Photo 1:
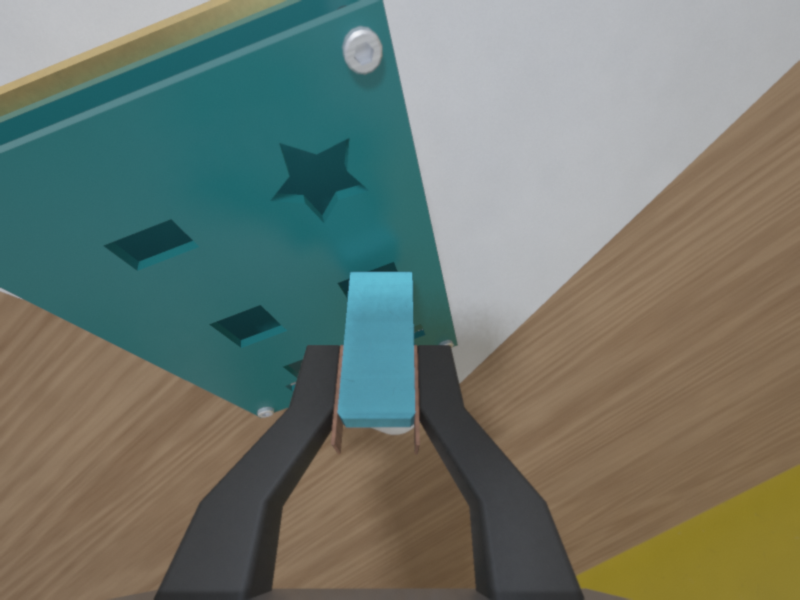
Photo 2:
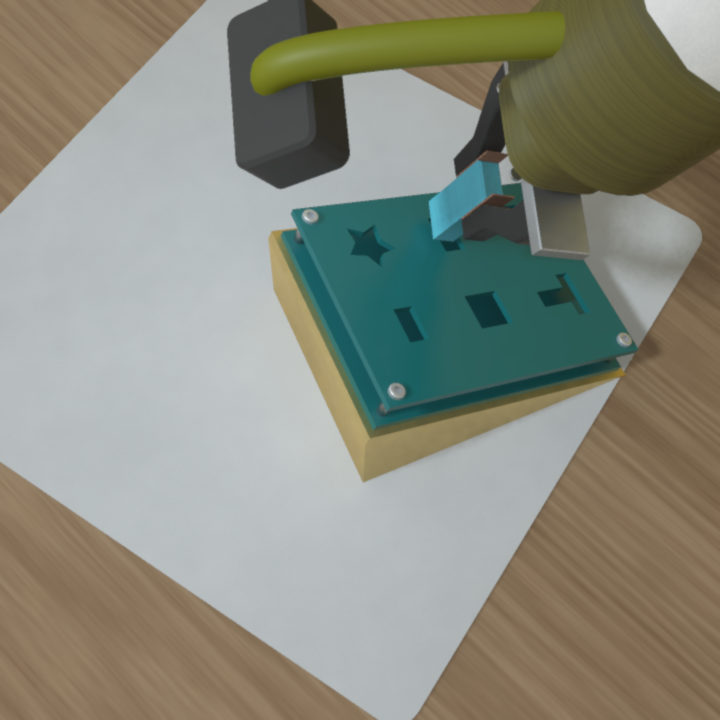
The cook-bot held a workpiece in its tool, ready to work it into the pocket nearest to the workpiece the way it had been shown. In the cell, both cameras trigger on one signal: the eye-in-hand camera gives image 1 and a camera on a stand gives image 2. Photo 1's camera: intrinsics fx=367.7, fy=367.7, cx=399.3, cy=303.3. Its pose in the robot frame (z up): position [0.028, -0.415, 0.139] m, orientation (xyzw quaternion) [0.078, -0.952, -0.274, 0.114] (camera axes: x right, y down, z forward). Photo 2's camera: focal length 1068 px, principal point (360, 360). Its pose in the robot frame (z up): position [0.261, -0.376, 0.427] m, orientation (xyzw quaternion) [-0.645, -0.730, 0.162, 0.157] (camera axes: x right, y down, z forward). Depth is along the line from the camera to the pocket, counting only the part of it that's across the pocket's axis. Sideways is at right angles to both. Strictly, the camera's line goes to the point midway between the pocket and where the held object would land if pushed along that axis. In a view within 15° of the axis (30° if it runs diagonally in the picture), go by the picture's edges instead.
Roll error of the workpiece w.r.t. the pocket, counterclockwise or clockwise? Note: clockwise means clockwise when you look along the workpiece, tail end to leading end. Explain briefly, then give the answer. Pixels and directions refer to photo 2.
Across its leading end, its midline runs from (437, 205) to (441, 239)
Matched to the pocket, that would run from (434, 205) to (445, 239)
So it's rolled about 13° clockwise
Answer: clockwise
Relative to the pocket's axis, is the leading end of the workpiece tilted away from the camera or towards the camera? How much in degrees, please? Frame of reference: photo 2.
away, 11°
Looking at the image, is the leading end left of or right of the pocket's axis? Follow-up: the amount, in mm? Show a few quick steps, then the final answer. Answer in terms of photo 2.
Leading end at (439, 222), pocket at (446, 233)
Gap along the axis ≈ 3.6 mm
Pushed straight in, it lands at (436, 227)
Its miss has a component of 11.9 px left
Scale that way ≈ 2.33 px/mm
Offset = 11.9 / 2.33 = 5.1 mm
Answer: left, 5.1 mm
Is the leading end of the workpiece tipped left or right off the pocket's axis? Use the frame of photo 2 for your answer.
left
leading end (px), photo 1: (382, 280)
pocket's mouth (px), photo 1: (370, 282)
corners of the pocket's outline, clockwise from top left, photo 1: (337, 283), (393, 261), (401, 281), (349, 301)
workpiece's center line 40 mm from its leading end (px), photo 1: (377, 416)
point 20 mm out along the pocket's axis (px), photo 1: (386, 336)
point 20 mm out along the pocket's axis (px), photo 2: (466, 203)
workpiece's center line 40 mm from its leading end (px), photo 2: (490, 182)
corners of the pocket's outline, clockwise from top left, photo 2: (427, 218), (447, 216), (465, 248), (446, 251)
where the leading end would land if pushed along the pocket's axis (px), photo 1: (379, 271)
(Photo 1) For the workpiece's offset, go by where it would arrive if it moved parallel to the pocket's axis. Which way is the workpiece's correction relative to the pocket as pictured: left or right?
Left
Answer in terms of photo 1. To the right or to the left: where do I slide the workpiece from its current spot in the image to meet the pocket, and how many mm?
To the left, 3.5 mm
